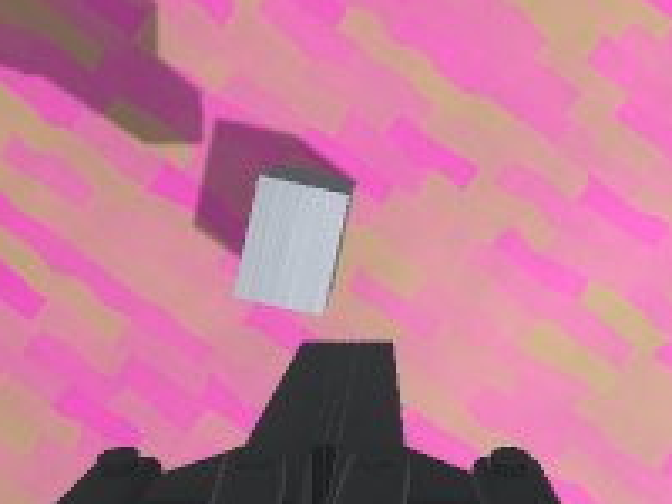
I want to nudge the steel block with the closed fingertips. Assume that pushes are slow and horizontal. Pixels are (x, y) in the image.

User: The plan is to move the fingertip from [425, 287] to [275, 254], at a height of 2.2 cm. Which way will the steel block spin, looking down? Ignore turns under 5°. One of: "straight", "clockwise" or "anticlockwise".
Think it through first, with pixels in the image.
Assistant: In the image, it goes mostly left.
The center of mass is at [299, 234]. Projected to the push's height, it's at [296, 238].
The push's line passes below the center of mass.
Pushing left, below the center of mass, turns it clockwise.
Answer: clockwise
